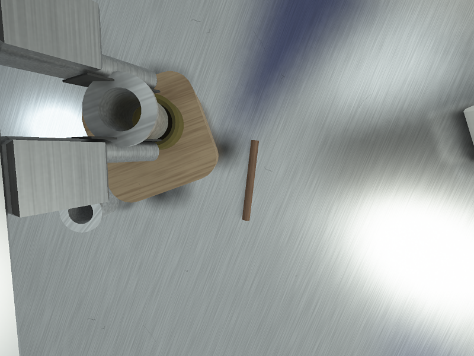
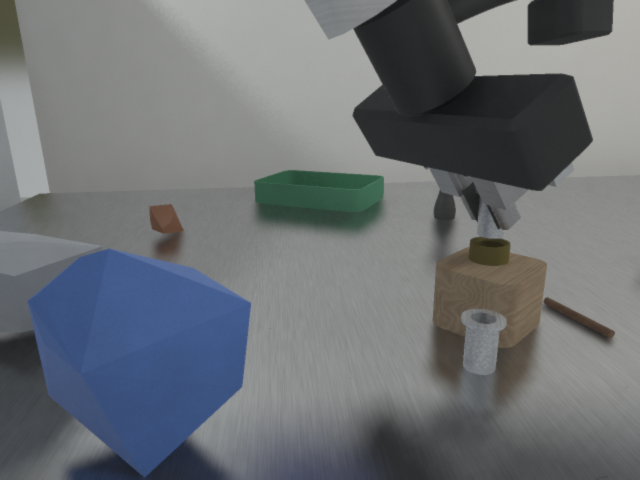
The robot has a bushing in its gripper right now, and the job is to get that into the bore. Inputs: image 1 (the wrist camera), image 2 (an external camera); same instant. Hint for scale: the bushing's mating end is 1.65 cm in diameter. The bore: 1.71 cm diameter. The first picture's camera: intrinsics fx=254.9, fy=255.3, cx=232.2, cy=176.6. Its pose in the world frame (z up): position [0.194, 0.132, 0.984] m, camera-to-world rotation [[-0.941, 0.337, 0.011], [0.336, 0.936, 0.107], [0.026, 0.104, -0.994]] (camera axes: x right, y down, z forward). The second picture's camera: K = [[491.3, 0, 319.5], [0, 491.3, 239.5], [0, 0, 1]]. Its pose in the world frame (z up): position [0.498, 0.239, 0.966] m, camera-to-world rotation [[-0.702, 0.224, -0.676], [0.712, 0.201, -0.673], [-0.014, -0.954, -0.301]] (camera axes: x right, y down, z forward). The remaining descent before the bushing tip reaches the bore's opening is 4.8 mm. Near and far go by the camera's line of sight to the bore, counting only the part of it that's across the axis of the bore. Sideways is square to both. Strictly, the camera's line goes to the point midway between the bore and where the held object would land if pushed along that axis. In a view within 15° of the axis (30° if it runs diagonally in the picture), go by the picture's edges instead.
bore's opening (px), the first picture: (151, 121)
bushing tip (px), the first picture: (148, 120)
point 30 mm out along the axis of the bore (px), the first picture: (123, 111)
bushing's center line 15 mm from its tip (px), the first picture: (135, 115)
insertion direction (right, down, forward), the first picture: [-0.03, -0.10, 0.99]
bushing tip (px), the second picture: (490, 234)
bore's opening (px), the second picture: (490, 242)
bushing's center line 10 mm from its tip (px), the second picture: (492, 218)
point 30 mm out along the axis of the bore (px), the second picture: (494, 194)
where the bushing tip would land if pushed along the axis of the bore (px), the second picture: (490, 242)
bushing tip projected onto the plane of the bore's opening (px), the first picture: (151, 121)
